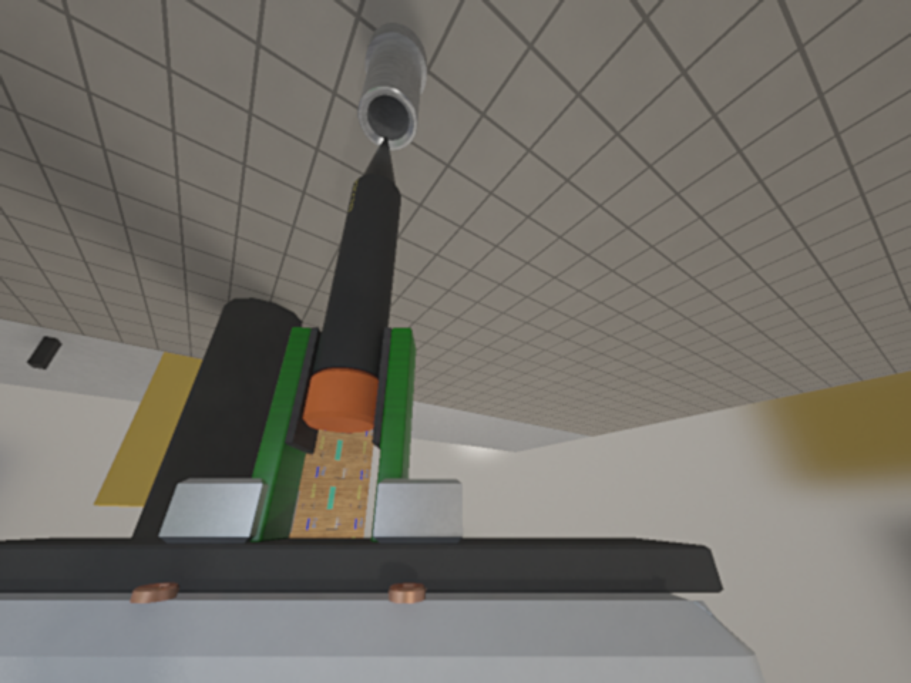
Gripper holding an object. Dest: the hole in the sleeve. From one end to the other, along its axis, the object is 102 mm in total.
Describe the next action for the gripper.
It's lined up and straight, so slide it straight in.
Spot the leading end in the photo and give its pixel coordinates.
[385, 138]
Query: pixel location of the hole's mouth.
[388, 121]
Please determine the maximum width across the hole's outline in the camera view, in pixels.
48
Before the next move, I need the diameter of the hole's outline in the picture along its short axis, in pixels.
40
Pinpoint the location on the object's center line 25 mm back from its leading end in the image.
[378, 184]
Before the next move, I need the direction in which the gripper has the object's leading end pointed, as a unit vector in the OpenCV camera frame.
[0.00, -0.88, 0.47]
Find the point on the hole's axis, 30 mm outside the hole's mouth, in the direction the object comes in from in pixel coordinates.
[379, 173]
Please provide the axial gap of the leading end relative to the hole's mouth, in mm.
10.7
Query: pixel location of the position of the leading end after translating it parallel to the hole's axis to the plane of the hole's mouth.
[388, 121]
